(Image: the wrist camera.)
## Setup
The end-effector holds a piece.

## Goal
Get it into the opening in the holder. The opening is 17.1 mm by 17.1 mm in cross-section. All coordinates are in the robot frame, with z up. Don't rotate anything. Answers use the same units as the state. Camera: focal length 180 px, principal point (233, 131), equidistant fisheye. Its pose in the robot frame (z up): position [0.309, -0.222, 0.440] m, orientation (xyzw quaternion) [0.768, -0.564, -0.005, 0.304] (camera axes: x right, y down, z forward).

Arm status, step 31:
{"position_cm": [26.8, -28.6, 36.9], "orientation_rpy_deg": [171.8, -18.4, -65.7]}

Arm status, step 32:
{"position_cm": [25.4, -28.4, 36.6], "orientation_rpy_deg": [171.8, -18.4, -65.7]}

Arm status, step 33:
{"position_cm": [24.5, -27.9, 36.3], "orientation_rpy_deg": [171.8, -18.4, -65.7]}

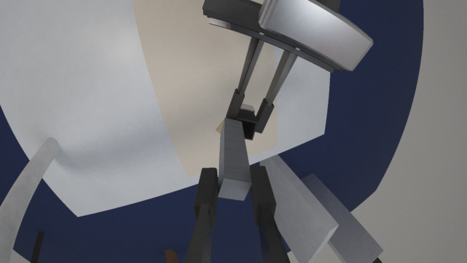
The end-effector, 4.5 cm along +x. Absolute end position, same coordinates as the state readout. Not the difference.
[29.0, -27.9, 36.3]

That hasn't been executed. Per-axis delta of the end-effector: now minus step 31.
[-2.3, 0.7, -0.6]
